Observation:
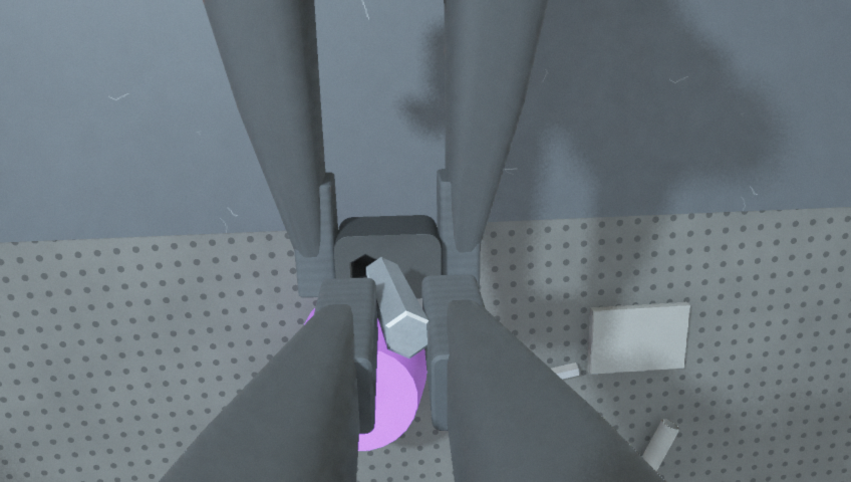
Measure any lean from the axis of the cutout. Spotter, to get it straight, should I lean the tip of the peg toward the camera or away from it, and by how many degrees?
Toward the camera, 10.3°
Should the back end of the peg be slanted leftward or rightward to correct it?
It should be slanted leftward.
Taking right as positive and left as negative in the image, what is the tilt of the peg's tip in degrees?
-5.6°
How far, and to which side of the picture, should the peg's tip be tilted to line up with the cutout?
5.6° to the right
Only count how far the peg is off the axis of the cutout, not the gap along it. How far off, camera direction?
4.9 mm too close to the camera.
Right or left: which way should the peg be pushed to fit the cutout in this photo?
It should be pushed to the left.
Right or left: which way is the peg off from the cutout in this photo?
It's off to the right.
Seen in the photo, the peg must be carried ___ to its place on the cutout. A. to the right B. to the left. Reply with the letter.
B
